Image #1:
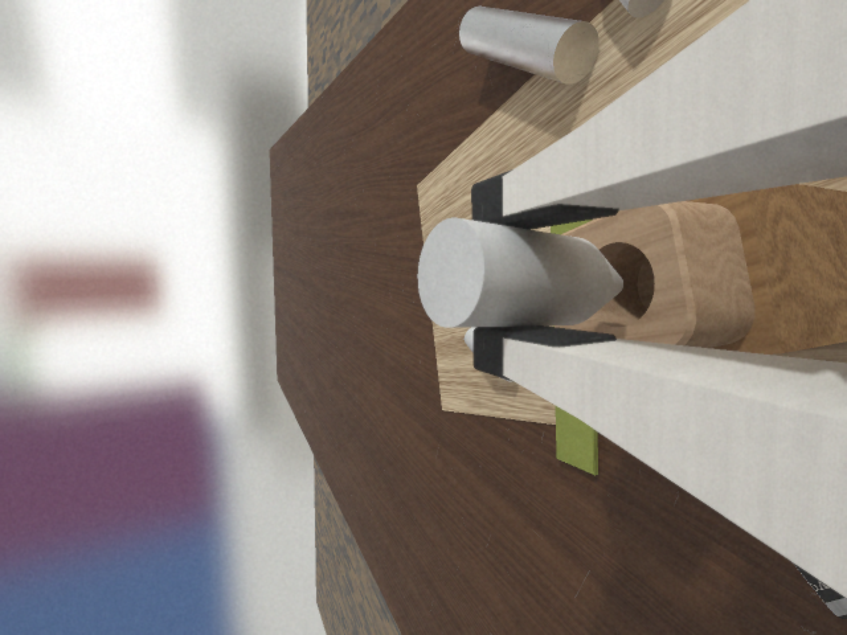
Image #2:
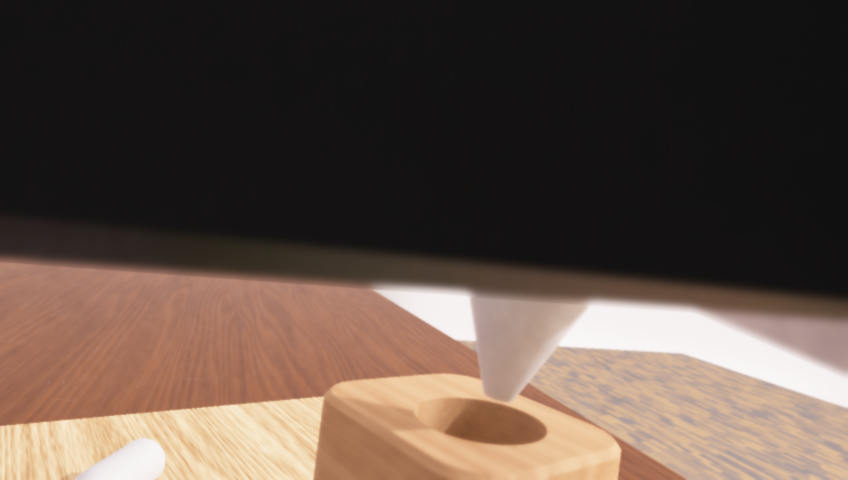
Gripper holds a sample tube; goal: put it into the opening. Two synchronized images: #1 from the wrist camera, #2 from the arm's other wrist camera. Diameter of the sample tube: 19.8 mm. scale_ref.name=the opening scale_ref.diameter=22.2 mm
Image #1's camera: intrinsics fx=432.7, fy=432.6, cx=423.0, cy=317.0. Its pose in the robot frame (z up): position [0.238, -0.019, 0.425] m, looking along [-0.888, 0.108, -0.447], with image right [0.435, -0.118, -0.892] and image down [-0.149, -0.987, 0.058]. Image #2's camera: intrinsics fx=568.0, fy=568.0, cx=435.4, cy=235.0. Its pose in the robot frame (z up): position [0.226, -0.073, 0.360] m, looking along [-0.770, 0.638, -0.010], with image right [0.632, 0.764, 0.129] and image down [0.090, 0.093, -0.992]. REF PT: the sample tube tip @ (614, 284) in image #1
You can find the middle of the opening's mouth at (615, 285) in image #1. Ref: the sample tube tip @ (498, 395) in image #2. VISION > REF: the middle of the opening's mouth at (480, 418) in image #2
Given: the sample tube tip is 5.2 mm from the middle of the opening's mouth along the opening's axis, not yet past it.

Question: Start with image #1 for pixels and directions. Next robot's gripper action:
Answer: Swing the sample tube's rear end 4° down in the image and 7° away from the camera, pivoting on its tip. Move the sample tube 4 mm away from the camera. Then push it straight in.

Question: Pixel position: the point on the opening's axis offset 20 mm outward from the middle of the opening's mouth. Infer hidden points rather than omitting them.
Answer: (557, 287)

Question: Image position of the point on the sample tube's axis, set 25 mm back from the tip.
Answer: (546, 280)

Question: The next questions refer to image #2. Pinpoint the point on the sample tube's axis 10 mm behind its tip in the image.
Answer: (514, 336)

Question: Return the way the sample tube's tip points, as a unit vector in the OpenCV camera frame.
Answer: [-0.24, 0.97, 0.09]

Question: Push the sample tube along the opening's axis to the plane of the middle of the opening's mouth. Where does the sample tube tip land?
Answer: (494, 427)

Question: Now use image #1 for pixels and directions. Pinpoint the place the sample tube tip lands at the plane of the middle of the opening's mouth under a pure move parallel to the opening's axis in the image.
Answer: (628, 284)

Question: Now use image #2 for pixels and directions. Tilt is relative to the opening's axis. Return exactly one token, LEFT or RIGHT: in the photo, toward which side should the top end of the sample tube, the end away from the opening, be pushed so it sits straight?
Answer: LEFT

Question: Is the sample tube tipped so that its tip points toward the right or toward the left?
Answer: Its tip points toward the left.

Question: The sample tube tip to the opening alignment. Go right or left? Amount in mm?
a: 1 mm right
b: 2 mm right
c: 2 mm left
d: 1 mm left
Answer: c
